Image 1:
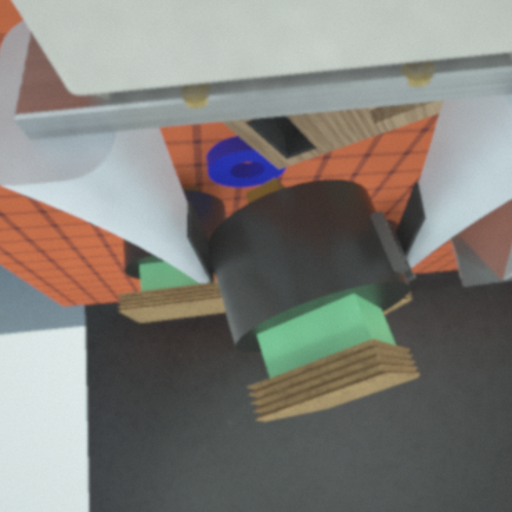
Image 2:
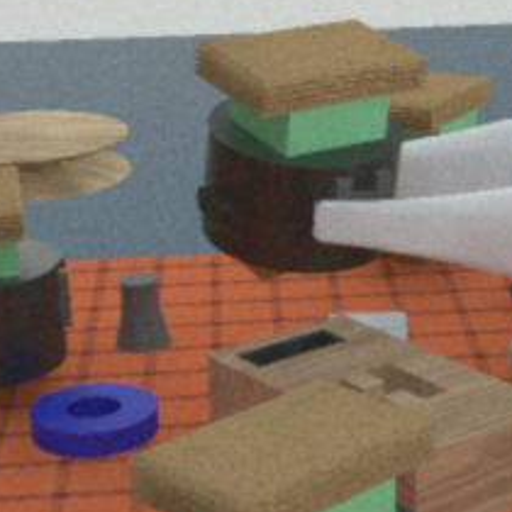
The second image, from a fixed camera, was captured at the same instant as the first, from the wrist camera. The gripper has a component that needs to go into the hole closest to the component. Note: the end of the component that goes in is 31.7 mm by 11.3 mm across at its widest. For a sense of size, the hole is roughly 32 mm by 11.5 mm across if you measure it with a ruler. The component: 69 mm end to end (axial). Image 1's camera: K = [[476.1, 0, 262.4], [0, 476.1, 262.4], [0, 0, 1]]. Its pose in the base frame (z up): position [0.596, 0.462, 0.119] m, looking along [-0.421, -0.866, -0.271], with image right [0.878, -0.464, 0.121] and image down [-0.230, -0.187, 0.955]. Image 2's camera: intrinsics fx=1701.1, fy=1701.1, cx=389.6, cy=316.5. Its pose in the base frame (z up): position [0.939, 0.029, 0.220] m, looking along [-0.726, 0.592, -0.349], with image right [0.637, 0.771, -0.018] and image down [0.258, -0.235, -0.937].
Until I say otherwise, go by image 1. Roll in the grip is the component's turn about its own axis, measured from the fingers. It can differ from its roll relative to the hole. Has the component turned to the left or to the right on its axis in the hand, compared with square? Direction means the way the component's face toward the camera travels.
Left
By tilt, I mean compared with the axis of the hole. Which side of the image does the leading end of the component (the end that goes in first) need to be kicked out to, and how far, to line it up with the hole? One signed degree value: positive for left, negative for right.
-10.7°
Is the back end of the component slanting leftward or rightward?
It slants rightward.
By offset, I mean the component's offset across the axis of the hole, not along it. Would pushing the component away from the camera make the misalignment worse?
No
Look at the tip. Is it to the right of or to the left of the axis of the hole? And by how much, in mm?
Left, 5 mm
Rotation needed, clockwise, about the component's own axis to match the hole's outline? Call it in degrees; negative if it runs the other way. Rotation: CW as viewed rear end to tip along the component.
-2.3
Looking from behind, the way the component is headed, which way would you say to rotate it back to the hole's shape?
Counterclockwise.
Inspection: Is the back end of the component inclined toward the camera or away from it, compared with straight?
The back end is inclined 4.4° toward the camera.
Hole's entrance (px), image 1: (283, 136)
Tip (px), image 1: (279, 200)
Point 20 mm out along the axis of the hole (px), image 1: (290, 185)
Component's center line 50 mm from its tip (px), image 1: (328, 335)
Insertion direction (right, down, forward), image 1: [-0.12, -0.95, 0.27]
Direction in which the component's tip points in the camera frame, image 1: [-0.29, -0.89, 0.35]
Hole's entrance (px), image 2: (291, 347)
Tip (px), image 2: (293, 262)
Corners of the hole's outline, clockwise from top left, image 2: (238, 355), (321, 330), (343, 340), (260, 365)
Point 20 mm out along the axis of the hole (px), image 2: (289, 286)
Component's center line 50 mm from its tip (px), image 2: (307, 111)
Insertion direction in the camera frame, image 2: [0.02, 0.94, 0.35]
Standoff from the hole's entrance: 26 mm
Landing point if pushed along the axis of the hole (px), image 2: (296, 341)
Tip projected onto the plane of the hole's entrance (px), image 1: (270, 134)
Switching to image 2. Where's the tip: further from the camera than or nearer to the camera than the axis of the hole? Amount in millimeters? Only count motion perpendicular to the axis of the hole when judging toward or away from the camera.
Further, 5 mm
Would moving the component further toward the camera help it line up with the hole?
Yes
